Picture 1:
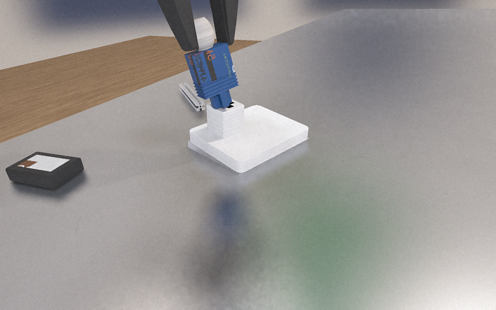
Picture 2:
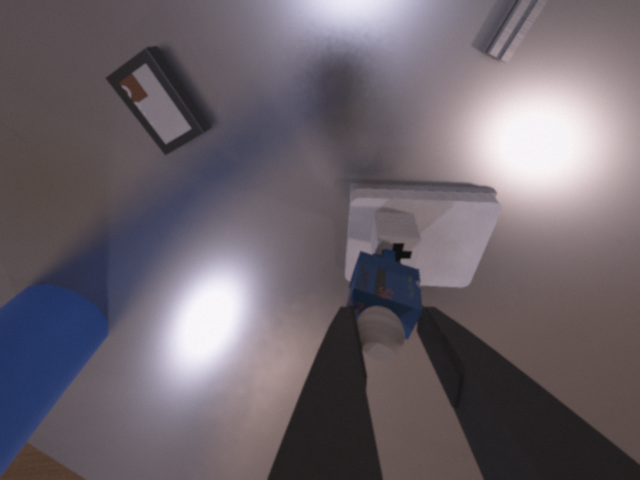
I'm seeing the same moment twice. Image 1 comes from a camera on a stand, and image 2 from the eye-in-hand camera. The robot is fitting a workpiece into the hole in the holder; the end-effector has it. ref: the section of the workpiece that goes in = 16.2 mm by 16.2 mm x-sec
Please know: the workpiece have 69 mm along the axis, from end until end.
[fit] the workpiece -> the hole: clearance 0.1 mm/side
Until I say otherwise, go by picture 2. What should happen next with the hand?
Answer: Swing the workpiece's back end 5° to the right and 14° away from the viewer, pivoting on its leading end. Twist it 11° anticlockwise, as seen from its back end. Shift the workpiece 6.7 mm to the right and 1.9 mm toward the viewer. Then guide it straight in.

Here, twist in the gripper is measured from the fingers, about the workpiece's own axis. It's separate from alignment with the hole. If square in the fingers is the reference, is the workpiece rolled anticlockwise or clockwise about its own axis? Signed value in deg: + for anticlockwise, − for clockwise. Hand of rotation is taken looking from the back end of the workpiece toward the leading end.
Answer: -13

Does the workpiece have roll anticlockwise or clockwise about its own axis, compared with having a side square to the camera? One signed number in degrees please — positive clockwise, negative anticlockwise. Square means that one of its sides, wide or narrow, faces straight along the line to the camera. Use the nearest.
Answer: 15
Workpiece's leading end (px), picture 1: (222, 105)
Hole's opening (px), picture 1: (225, 104)
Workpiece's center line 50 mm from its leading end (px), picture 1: (204, 45)
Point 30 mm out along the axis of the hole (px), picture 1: (224, 69)
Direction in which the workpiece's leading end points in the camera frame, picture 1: [0.24, 0.85, 0.48]
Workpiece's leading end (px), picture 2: (385, 261)
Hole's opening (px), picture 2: (396, 254)
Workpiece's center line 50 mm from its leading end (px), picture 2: (381, 318)
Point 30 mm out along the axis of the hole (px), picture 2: (404, 295)
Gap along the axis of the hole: 2.1 mm
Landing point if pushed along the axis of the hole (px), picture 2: (385, 258)
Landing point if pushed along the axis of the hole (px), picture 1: (222, 107)
